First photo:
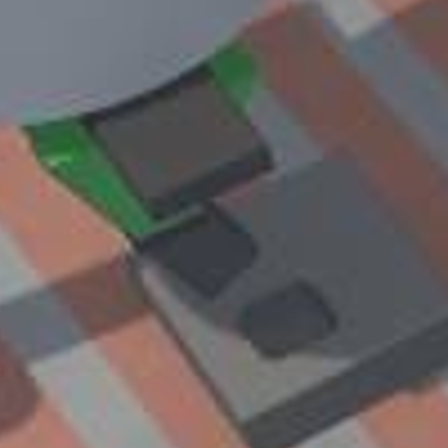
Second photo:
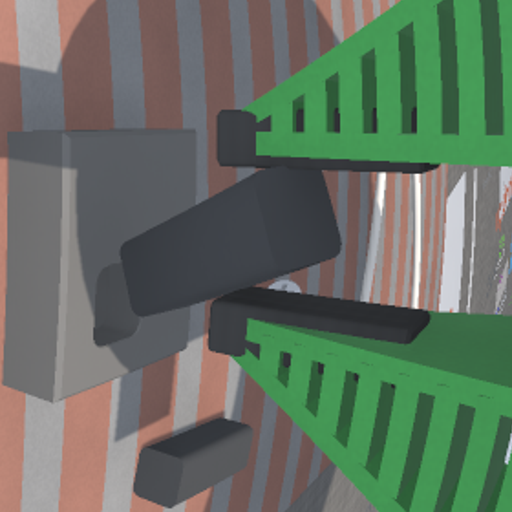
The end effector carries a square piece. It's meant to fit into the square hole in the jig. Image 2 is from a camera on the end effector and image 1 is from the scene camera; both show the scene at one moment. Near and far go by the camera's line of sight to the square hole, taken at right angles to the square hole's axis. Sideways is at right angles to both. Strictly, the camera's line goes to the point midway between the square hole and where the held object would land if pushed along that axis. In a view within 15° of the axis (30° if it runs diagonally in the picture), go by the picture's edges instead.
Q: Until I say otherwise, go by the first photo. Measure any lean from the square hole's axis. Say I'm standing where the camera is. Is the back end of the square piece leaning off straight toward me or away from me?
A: Away
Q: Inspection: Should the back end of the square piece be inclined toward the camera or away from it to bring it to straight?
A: The back end should be inclined 18.5° toward the camera.
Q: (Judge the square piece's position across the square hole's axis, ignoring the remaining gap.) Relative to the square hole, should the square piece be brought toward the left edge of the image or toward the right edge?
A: It should be brought toward the right edge.
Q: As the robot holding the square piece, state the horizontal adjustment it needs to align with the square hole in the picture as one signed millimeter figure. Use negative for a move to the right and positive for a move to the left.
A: -5.9 mm
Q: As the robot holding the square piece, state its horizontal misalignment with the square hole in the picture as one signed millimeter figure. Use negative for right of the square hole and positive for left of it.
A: +5.9 mm
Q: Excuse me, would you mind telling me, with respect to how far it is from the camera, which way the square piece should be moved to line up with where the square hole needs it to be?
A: Nearer the camera
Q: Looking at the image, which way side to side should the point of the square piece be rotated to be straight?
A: Left
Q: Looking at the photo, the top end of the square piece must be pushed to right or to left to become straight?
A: right
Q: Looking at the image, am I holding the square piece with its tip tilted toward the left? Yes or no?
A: No
